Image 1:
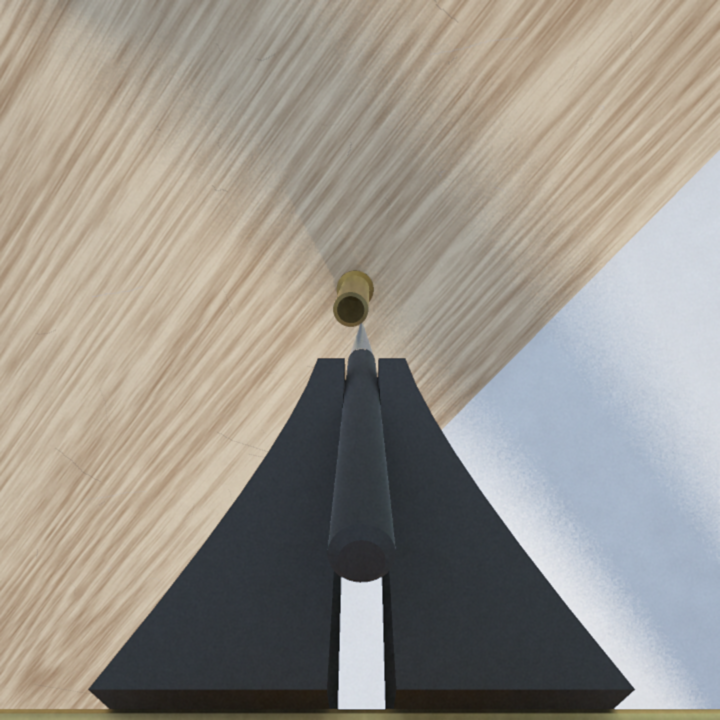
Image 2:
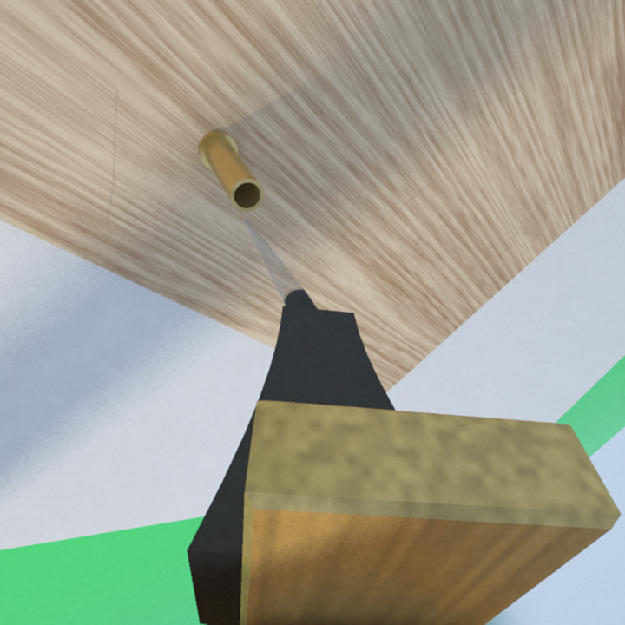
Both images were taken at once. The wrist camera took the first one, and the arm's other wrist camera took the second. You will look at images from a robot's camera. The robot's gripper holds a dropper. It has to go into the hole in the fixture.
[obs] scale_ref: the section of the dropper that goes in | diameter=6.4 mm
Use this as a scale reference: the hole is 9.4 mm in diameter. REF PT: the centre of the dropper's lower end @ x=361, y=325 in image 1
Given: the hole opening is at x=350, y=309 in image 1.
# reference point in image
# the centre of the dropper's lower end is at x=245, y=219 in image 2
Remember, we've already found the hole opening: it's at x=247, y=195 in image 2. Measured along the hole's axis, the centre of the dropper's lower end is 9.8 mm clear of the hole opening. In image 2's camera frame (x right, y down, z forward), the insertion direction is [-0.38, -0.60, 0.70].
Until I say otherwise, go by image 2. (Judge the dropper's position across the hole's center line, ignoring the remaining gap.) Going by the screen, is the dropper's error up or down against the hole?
The error is down on the screen.
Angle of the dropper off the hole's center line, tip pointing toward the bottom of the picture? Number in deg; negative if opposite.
-1
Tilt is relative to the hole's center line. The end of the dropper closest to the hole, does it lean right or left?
It leans left.
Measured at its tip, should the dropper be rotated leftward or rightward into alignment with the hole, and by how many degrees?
Rightward, 2°
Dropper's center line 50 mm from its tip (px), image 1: x=361, y=369
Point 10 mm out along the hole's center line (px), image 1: x=349, y=315
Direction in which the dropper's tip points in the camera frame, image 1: [0.00, -0.26, 0.97]
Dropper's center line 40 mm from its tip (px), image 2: x=290, y=289
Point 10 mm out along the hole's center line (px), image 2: x=255, y=208
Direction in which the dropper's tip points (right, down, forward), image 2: [-0.41, -0.62, 0.67]
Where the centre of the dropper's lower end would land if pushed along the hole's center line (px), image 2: x=238, y=206
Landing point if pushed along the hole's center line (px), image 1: x=362, y=318
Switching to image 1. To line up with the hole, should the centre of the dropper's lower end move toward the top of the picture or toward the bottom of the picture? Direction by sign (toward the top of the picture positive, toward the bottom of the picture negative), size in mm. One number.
3
